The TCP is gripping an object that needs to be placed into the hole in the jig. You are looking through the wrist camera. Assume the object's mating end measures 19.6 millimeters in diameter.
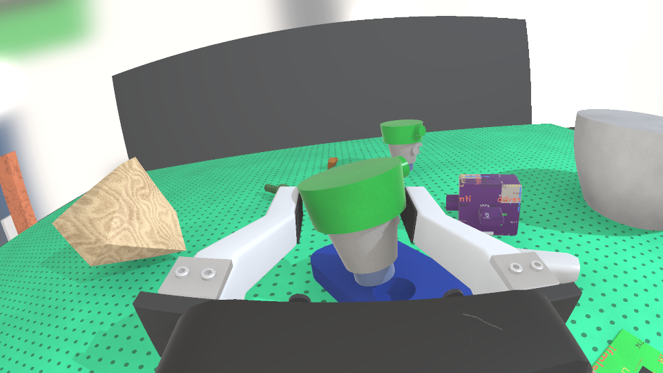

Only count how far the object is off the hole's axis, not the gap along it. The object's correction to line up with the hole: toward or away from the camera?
Toward
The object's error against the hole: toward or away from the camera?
Away
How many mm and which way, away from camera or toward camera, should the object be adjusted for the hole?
9.1 mm toward the camera.
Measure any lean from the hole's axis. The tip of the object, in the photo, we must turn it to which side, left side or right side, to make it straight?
left
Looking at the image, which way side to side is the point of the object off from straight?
Right
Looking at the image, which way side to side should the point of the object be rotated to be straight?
Left
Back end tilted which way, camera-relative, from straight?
Away from the camera.
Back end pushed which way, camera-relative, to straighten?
Toward the camera.
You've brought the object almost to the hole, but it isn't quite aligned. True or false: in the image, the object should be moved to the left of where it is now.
False
